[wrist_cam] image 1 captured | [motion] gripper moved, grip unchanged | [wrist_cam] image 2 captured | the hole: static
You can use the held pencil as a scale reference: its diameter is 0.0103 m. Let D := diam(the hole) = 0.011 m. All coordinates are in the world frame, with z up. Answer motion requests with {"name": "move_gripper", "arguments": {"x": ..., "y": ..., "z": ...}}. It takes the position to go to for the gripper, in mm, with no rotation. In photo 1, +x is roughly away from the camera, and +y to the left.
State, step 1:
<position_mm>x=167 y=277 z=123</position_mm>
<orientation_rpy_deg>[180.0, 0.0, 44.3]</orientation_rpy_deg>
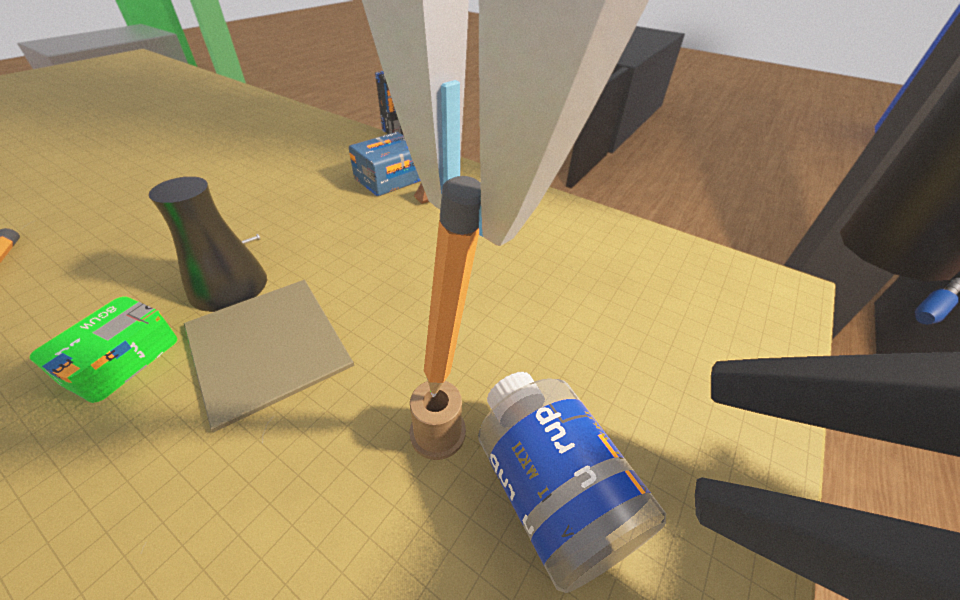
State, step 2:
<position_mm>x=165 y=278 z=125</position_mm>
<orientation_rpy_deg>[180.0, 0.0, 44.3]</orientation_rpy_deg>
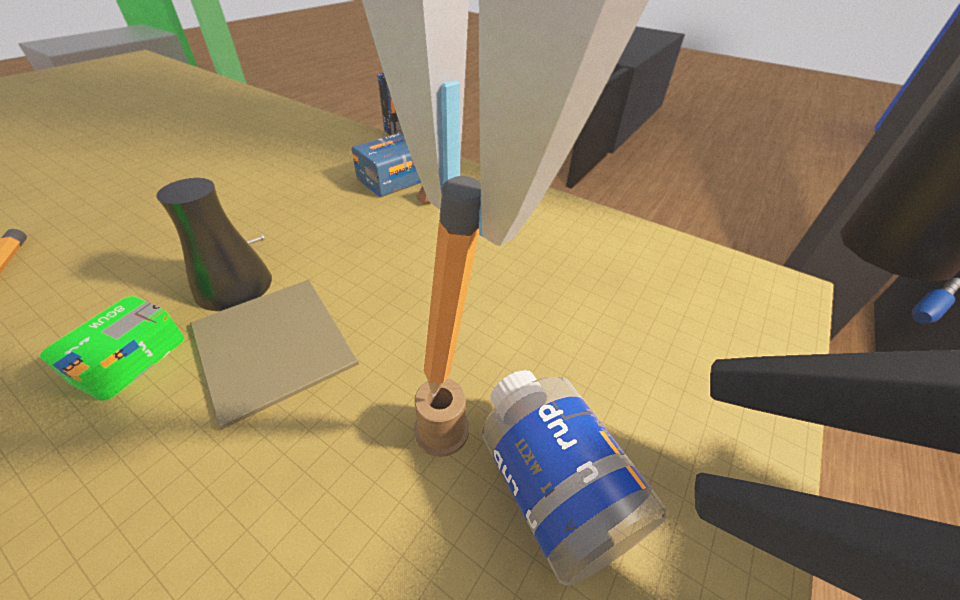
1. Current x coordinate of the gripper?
165 mm
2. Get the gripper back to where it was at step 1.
{"name": "move_gripper", "arguments": {"x": 167, "y": 277, "z": 123}}
